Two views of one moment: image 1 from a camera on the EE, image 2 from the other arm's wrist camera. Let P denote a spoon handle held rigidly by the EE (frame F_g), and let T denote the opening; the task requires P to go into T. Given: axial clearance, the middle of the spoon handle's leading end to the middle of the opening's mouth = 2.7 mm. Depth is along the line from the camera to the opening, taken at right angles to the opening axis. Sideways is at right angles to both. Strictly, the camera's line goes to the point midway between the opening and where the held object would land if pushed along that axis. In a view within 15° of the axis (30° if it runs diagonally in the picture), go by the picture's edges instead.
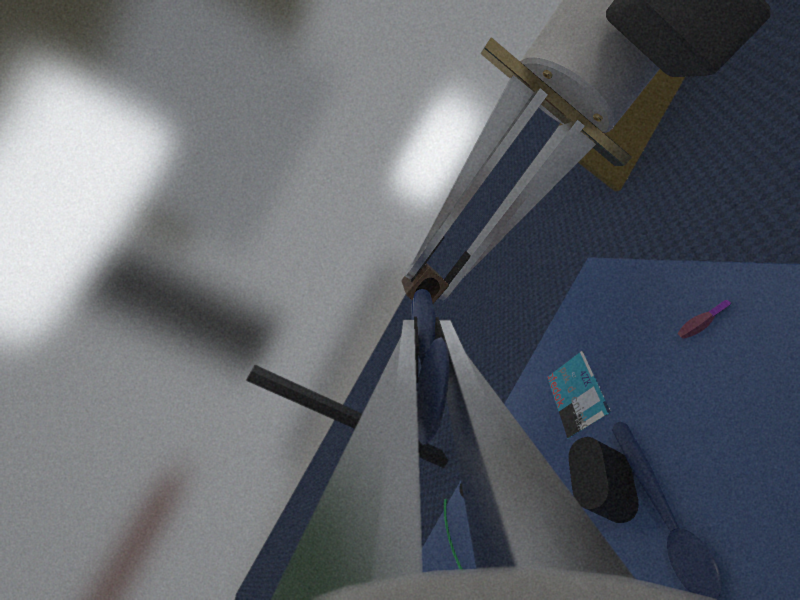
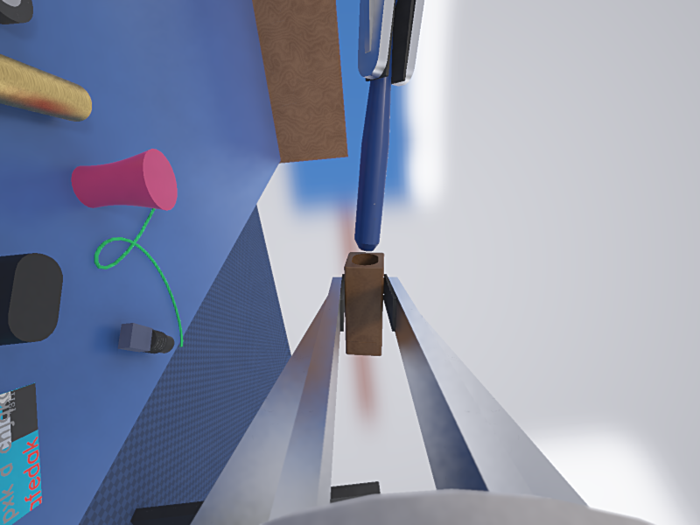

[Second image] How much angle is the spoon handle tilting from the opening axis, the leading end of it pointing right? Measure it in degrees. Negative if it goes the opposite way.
-5
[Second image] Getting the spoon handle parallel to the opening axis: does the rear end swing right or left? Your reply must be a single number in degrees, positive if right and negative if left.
-5
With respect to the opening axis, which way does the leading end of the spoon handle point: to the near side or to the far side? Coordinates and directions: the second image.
near side
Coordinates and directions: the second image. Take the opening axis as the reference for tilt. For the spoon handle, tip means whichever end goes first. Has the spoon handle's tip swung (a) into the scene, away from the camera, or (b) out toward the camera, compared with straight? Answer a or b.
b
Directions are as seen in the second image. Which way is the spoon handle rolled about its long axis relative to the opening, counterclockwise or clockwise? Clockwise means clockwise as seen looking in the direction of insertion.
counterclockwise
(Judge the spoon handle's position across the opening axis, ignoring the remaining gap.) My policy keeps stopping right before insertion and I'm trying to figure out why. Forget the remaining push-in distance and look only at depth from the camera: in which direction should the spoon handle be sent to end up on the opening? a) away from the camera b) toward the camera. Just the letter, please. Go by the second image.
b
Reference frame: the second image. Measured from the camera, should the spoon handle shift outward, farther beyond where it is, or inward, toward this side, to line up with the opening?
Inward
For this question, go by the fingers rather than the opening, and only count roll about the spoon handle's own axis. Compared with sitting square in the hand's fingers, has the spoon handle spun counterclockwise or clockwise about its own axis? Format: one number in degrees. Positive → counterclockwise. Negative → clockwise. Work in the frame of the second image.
-16
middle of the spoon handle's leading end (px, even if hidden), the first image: x=421, y=299
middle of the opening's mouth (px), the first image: x=427, y=290
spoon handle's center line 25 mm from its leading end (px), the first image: x=422, y=310
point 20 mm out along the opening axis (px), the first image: x=432, y=298
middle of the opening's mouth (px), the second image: x=365, y=259
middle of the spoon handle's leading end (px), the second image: x=365, y=249
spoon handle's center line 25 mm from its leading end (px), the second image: x=370, y=194
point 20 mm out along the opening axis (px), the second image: x=365, y=214
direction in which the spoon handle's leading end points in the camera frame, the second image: [-0.07, 0.95, 0.29]
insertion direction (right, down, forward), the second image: [0.01, 0.94, 0.33]
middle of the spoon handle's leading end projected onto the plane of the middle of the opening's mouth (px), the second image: x=365, y=254
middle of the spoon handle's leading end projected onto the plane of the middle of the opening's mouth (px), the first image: x=420, y=298
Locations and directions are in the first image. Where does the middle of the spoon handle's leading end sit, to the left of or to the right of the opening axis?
left
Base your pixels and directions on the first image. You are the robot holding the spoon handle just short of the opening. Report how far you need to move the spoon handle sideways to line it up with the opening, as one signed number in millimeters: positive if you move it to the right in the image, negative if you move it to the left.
+6 mm
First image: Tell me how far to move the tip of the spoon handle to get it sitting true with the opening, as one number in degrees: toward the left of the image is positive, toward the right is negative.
4°
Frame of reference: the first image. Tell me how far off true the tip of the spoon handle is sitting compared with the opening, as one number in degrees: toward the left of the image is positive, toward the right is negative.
-4°
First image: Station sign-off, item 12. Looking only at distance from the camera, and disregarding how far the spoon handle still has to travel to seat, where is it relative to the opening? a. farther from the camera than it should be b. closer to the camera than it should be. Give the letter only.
a
